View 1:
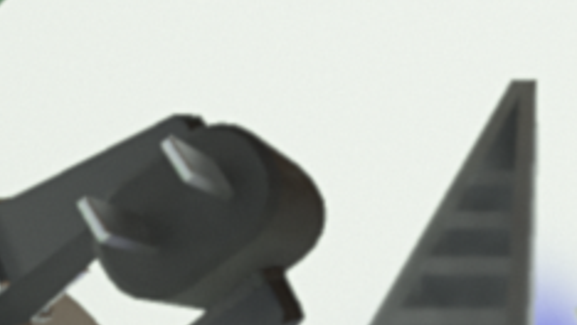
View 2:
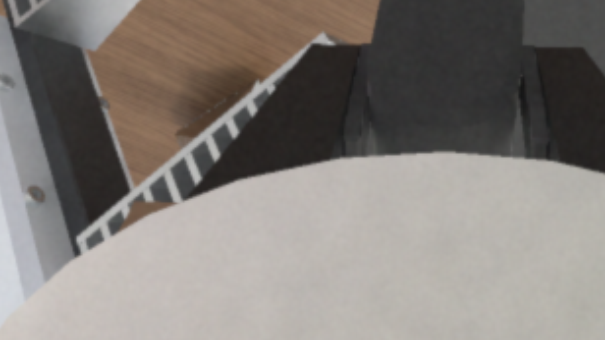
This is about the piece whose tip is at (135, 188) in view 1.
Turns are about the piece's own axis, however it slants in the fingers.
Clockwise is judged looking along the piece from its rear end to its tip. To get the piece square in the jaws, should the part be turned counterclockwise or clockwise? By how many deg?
counterclockwise, 5 deg
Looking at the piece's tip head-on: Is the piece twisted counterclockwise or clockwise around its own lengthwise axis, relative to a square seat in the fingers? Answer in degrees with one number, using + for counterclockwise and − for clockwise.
+5
